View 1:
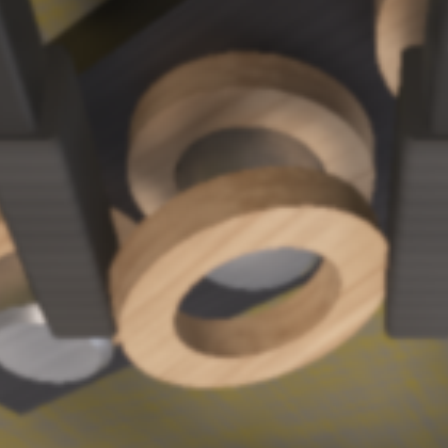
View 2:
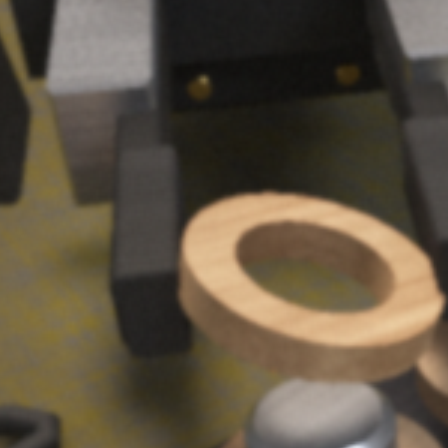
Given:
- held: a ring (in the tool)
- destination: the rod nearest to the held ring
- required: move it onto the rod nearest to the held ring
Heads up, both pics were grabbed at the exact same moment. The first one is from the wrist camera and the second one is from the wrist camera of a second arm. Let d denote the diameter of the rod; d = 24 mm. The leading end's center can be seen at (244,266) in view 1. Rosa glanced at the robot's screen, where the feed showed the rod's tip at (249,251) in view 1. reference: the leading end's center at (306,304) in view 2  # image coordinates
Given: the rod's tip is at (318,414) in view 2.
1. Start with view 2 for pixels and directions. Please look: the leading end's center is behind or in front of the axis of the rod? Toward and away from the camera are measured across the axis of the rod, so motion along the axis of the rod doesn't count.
behind
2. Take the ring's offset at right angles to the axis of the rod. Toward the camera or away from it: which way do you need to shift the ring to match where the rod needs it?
Toward
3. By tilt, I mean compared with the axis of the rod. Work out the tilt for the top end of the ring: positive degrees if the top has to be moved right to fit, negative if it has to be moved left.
-17°
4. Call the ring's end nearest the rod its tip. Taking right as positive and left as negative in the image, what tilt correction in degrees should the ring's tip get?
17°
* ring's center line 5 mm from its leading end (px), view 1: (254,294)
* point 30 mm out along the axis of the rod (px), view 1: (244,416)
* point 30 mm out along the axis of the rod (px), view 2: (300,247)
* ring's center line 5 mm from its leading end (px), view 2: (313,277)
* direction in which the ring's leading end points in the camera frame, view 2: [-0.26, 0.74, 0.62]
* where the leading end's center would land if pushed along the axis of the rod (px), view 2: (313,366)
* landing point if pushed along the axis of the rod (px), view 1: (246,199)
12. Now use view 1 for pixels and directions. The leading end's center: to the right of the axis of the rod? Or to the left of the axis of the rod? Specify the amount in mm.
left, 0.7 mm
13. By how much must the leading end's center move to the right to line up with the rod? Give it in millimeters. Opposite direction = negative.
0.7
